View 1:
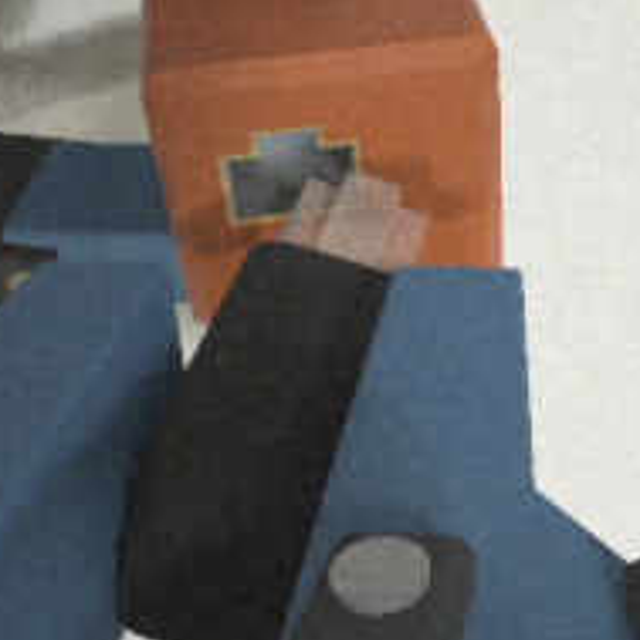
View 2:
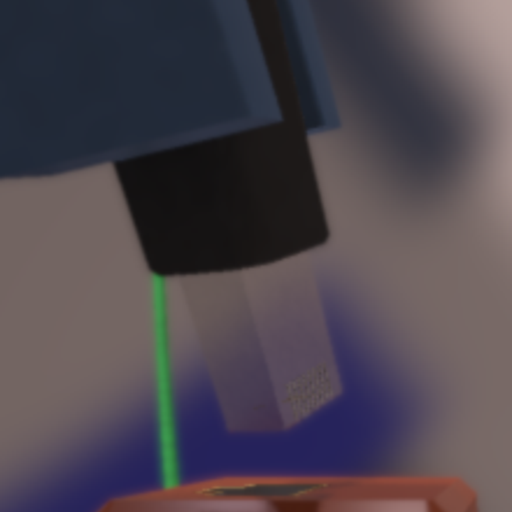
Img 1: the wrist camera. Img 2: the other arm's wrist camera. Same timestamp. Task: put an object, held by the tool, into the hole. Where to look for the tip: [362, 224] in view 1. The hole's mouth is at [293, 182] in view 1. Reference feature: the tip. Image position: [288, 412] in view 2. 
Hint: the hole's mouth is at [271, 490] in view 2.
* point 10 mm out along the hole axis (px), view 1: [303, 246]
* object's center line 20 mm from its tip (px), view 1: [311, 352]
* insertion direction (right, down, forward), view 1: [-0.26, -0.61, 0.75]
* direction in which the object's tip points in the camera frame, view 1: [0.05, -0.51, 0.86]
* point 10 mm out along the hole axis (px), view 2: [265, 385]
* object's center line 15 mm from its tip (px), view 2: [244, 258]
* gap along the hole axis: 7.5 mm
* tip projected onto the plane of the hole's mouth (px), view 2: [292, 485]
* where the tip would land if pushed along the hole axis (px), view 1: [352, 179]

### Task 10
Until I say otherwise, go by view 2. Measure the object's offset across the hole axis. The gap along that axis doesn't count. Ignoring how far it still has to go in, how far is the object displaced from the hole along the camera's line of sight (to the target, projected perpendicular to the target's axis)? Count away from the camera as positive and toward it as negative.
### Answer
+5.3 mm

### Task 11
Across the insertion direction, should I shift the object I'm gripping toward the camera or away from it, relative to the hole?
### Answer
I should shift it toward the camera.

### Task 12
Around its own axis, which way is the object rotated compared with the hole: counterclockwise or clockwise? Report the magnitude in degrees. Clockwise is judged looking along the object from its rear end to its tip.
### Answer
18° clockwise

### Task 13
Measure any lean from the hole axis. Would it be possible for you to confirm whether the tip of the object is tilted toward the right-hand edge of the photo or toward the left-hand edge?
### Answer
It is tilted toward the right-hand edge.

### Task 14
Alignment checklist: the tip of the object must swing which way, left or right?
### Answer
left

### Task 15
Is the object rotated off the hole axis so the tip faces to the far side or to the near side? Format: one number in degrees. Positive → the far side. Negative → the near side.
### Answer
16
